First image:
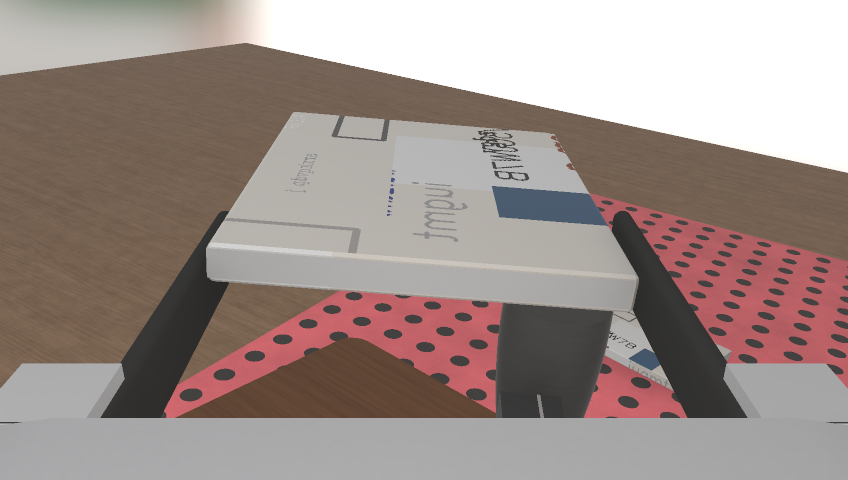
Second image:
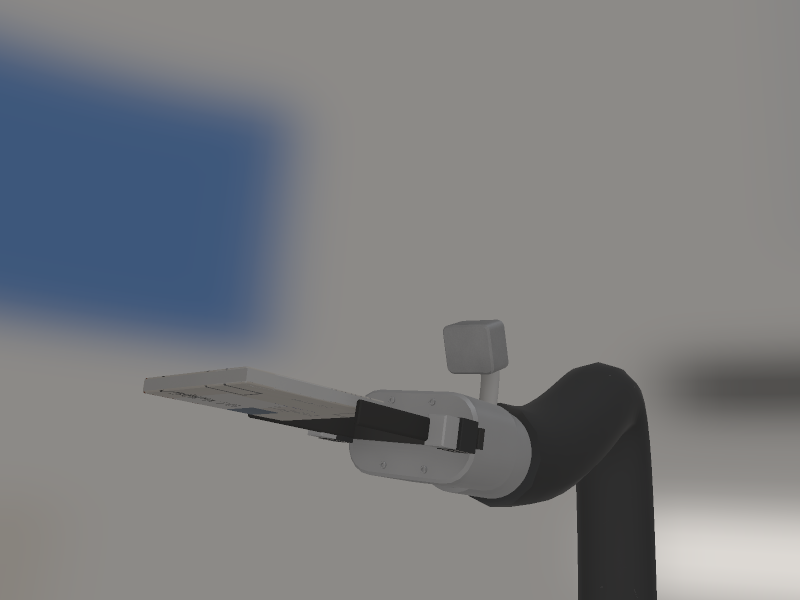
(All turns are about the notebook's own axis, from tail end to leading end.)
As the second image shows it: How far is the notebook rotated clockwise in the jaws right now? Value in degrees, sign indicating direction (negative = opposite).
-4.9

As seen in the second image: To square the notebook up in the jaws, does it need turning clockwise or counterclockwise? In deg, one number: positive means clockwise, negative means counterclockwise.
4.9
